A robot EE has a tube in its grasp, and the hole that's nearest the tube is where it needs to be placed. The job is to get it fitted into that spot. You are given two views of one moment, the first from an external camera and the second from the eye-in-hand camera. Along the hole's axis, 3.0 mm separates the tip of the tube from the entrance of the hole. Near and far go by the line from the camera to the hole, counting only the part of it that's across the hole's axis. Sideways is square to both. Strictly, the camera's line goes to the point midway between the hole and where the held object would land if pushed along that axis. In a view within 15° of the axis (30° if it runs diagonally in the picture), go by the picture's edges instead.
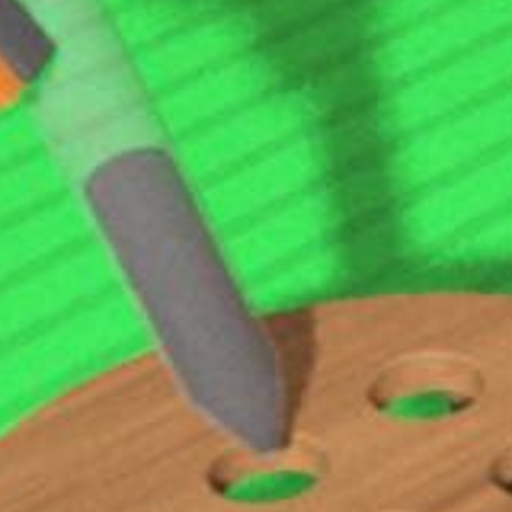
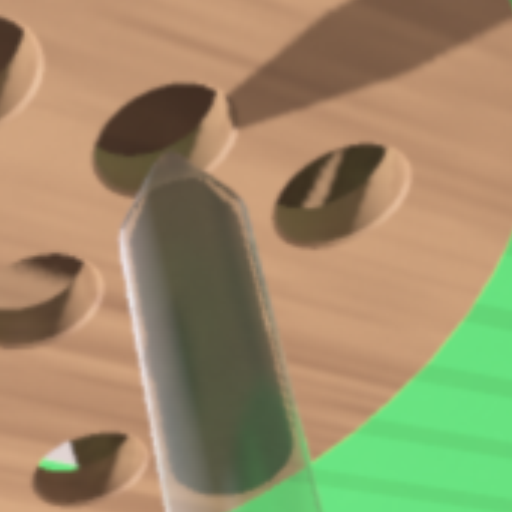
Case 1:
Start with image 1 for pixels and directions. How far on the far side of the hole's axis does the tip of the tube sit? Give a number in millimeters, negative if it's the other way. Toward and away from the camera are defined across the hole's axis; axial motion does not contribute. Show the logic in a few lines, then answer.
Image 1: tip at (269, 450), hole at (267, 466)
Image 2: tip at (170, 165), hole at (165, 142)
Let g be the gap along the axis, d the offset away from image 1's camera, and s the offset to the right in image 1
s ≈ 0.7 mm
In image 1 it looks 2.2 mm out along the axis: 0.82 g + 0.57 d = 2.2
In image 2 it looks -0.4 mm across the axis (right is positive): 0.99 d + 0.15 s = -0.4
Solving: g = 3.0 mm, d = -0.5 mm
Final answer: -0.5
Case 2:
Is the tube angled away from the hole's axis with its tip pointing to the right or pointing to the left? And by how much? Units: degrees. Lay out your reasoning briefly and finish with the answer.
Tip at (269, 450)
50 mm back along its center line: (125, 170)
If it were straight, that would be at (209, 138)
The difference has a component of 88.7 px to the left
At about 7.95 px/mm, that's 88.7 / 7.95 = 11.2 mm
Its rear end leans asin(11.2 / 50) = 13° that way, so its tip points to the right
Final answer: 13° right
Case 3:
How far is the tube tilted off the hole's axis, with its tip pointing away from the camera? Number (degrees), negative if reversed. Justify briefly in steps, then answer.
If it were straight, the tube would be seen about 55° from end-on
It's seen about 53° from end-on
Its rear end leans 55 - 53 = 2° nearer to the camera, so its tip points further from the camera
Final answer: 2
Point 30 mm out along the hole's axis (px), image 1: (233, 286)
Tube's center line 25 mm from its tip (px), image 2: (198, 300)
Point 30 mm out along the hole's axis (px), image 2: (238, 333)
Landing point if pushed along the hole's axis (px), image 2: (163, 147)
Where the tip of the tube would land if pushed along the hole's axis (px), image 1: (273, 467)
